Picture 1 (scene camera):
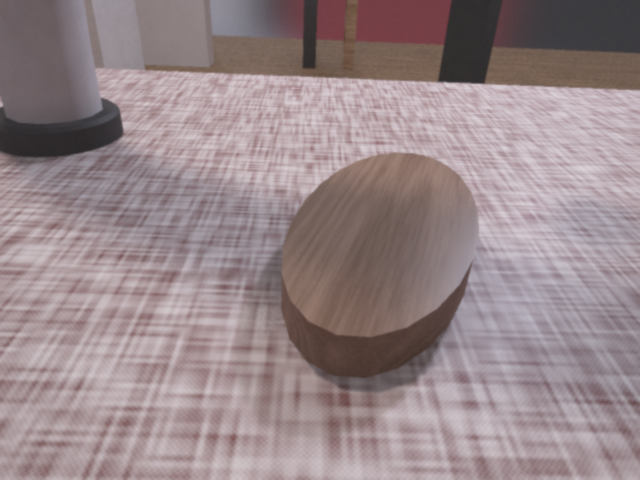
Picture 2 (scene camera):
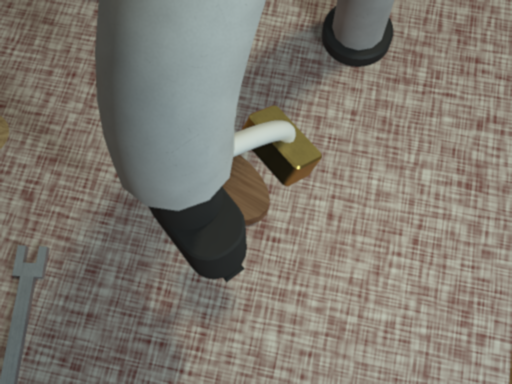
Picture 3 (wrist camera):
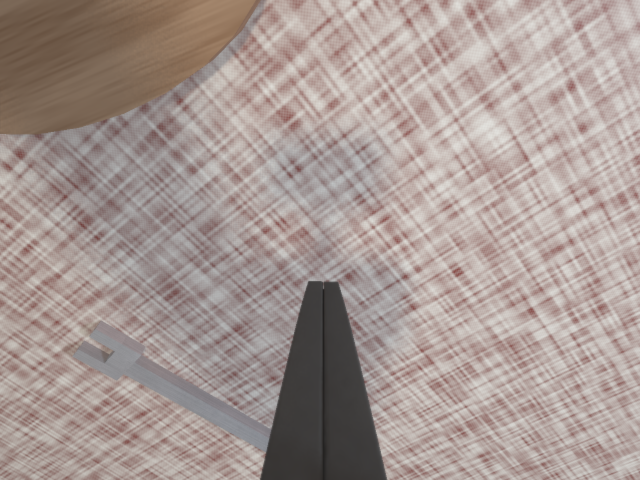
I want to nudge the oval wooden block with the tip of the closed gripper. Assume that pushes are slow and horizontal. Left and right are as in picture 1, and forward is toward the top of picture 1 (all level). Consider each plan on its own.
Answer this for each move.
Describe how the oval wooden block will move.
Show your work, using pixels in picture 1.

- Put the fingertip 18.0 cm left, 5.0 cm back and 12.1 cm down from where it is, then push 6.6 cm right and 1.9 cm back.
Center of mass: [385, 233]
Path: [262, 222] to [398, 247]
Looking along the push, its line passes 1.9 cm right of the center of mass.
Pushing on the right turns it counterclockwise.
Answer: It slides, and turns counterclockwise by about 25° (seen from above).

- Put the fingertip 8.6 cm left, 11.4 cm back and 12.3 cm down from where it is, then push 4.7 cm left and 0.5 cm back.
Center of mass: [385, 233]
Path: [484, 316] to [366, 320]
Looking along the push, its line passes 6.9 cm left of the center of mass.
Pushing on the left turns it clockwise.
Answer: It slides, and turns clockwise by about 15° (seen from above).

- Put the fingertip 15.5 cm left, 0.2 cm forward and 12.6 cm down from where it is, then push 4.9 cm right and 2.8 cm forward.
Center of mass: [385, 233]
Path: [313, 187] to [389, 171]
Looking along the push, its line passes 6.3 cm left of the center of mass.
Pushing on the left turns it clockwise.
Answer: It slides, and turns clockwise by about 10° (seen from above).

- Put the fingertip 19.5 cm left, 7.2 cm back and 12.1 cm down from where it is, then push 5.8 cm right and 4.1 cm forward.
Center of mass: [385, 233]
Path: [225, 246] to [346, 208]
Looking along the push, its line passes 2.5 cm left of the center of mass.
Pushing on the left turns it clockwise.
Answer: It slides, and turns clockwise by about 15° (seen from above).

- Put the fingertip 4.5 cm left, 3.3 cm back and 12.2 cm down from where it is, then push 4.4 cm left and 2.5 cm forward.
Center of mass: [385, 233]
Path: [517, 216] to [427, 192]
Looking along the push, its line passes 4.9 cm right of the center of mass.
Pushing on the right turns it counterclockwise.
Answer: It slides, and turns counterclockwise by about 20° (seen from above).

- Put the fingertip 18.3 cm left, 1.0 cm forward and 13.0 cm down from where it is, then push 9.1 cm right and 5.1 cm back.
Center of mass: [385, 233]
Path: [267, 186] to [430, 234]
Looking along the push, its line passes 1.8 cm left of the center of mass.
Pushing on the left turns it clockwise.
Answer: It slides, and turns clockwise by about 30° (seen from above).

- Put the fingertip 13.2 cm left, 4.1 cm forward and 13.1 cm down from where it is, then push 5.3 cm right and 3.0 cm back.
Center of mass: [385, 233]
Path: [348, 171] to [435, 194]
Looking along the push, its line passes 7.0 cm left of the center of mass.
Pushing on the left turns it clockwise.
Answer: It slides, and turns clockwise by about 25° (seen from above).

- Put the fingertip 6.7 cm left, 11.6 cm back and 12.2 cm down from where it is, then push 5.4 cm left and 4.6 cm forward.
Center of mass: [385, 233]
Path: [534, 319] to [382, 249]
Looking along the push, its line passes 1.9 cm left of the center of mass.
Pushing on the left turns it clockwise.
Answer: It slides, and turns clockwise by about 15° (seen from above).
